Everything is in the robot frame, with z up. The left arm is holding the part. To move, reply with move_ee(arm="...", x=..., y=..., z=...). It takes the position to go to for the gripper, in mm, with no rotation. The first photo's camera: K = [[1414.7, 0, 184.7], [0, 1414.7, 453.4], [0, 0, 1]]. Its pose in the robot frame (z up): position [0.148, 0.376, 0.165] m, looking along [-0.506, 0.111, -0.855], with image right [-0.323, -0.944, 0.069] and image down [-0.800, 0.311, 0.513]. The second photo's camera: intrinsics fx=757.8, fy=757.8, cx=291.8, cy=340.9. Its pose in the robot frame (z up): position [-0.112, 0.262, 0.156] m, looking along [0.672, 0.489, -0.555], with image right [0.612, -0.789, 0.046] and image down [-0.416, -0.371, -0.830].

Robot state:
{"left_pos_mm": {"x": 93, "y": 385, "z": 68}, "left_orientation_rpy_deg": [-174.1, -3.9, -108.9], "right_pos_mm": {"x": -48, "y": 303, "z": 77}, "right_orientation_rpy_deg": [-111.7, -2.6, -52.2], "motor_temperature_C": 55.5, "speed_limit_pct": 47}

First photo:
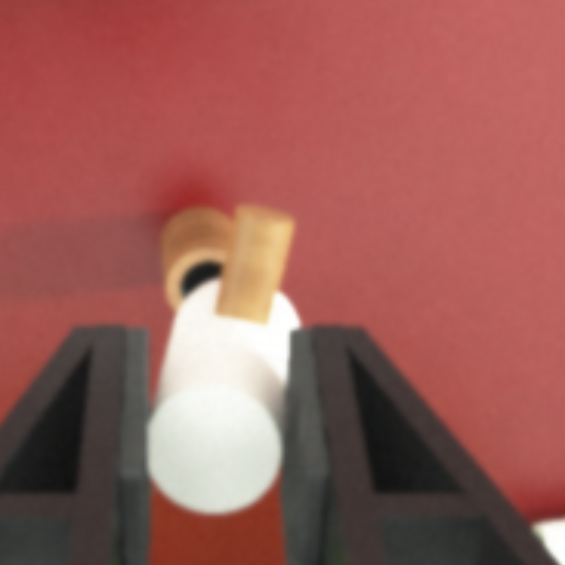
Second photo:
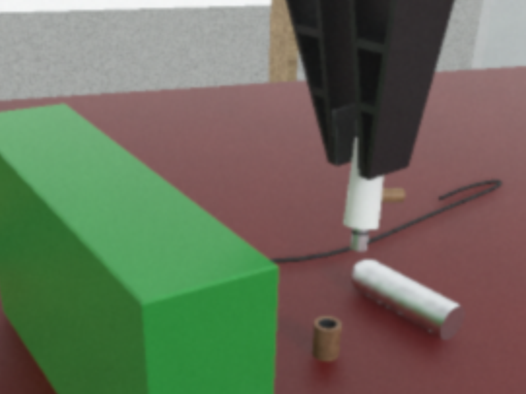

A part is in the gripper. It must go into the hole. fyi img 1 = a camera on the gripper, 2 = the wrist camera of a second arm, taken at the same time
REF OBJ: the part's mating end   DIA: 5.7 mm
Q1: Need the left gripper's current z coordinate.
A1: 68
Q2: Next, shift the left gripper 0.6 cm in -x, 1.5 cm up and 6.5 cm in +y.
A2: move_ee(arm="left", x=87, y=450, z=83)
